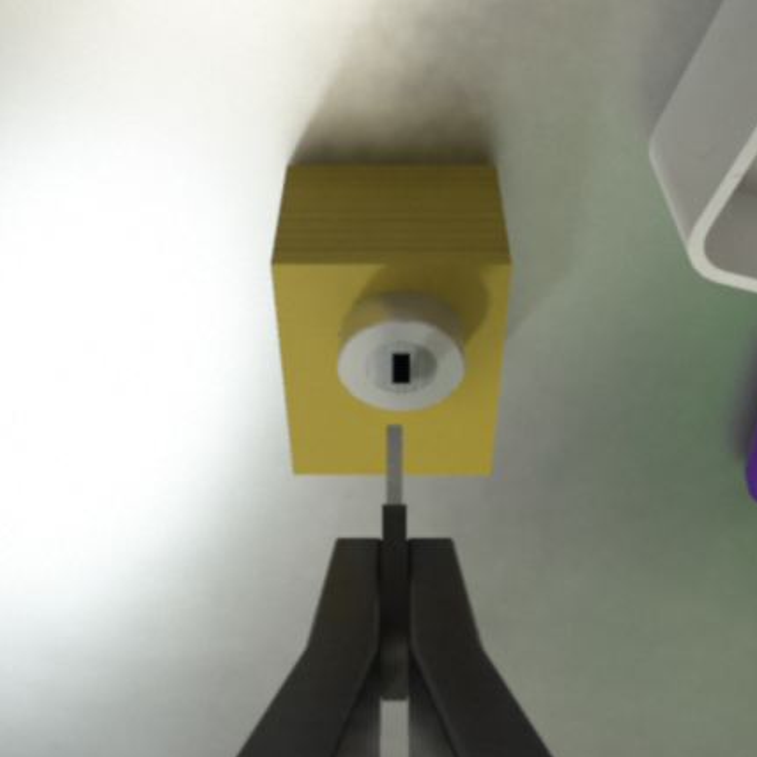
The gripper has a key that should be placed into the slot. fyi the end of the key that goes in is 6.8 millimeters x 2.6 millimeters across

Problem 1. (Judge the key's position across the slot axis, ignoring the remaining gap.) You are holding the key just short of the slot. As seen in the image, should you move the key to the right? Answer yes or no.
Yes

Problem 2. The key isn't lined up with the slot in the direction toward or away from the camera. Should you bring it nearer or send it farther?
Nearer

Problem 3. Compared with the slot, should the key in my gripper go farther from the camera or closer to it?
It should go closer to the camera.
